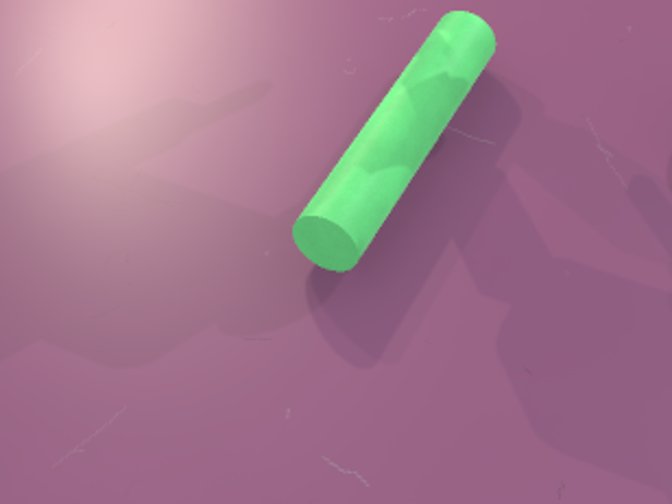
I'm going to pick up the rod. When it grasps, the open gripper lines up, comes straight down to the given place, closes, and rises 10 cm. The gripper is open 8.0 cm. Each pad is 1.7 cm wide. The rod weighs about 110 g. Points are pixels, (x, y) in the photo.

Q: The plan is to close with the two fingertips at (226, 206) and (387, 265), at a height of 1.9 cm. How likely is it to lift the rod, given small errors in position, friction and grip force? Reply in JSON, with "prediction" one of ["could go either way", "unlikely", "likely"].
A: {"prediction": "could go either way"}
